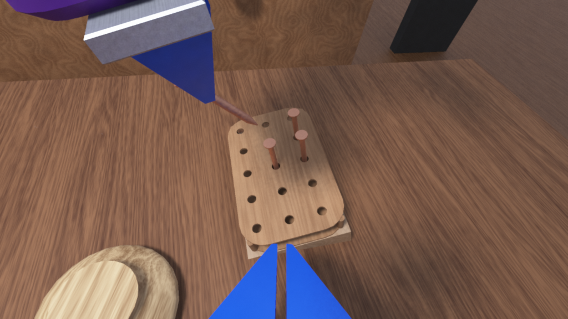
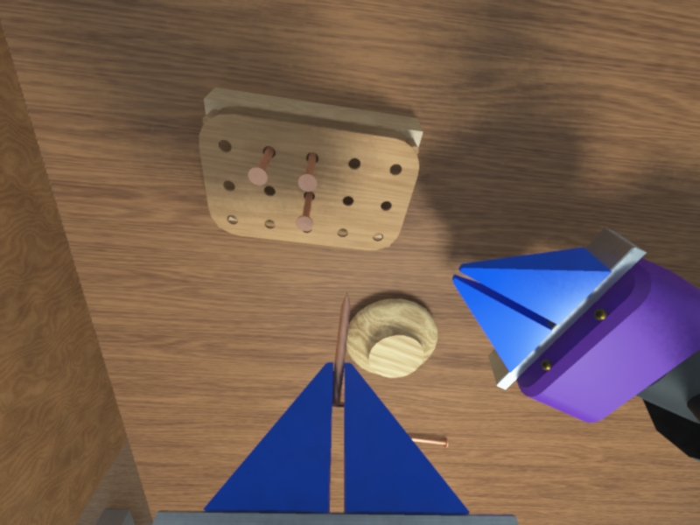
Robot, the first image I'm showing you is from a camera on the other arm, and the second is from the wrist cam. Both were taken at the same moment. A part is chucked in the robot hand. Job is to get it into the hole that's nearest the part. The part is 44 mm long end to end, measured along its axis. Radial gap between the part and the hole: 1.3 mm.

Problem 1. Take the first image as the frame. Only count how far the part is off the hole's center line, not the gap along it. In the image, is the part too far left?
Yes
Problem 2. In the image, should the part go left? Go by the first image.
No
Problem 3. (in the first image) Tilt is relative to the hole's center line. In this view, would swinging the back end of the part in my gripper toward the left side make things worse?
Yes
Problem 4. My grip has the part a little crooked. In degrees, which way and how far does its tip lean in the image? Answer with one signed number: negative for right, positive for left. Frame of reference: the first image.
-33°
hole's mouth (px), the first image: (282, 191)
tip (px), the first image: (257, 125)
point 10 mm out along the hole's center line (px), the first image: (280, 184)
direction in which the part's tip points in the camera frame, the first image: [0.65, 0.36, 0.67]
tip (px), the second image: (347, 292)
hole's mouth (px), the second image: (348, 201)
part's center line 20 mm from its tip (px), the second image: (342, 340)
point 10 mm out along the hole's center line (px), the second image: (348, 210)
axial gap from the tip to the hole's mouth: 7.20 cm
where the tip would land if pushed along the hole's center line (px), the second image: (346, 205)
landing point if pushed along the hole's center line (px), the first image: (278, 191)
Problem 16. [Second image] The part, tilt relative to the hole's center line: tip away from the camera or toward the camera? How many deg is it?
33 degrees toward
